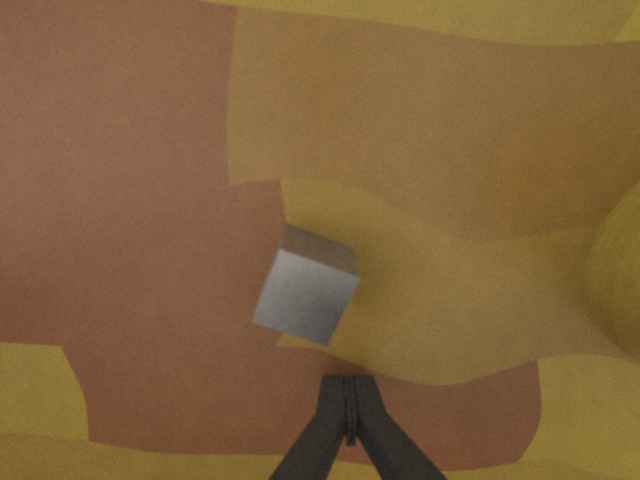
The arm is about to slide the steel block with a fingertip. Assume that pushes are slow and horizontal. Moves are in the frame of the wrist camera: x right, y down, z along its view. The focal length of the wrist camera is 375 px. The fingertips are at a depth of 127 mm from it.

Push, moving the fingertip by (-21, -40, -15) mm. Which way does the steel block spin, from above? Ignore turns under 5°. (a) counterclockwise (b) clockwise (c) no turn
b
